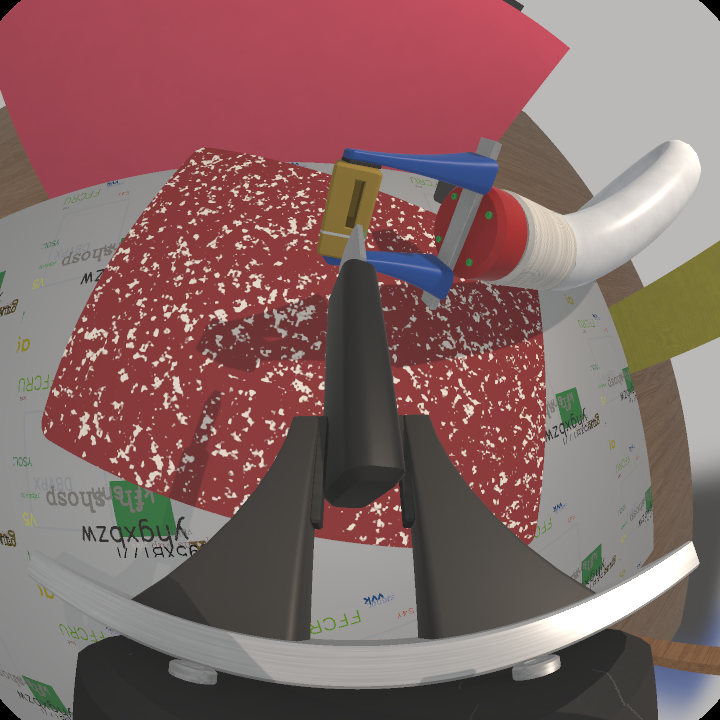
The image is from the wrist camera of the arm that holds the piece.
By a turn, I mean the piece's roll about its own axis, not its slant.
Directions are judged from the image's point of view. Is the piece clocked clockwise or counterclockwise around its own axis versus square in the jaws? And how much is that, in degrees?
clockwise, 21.9 deg
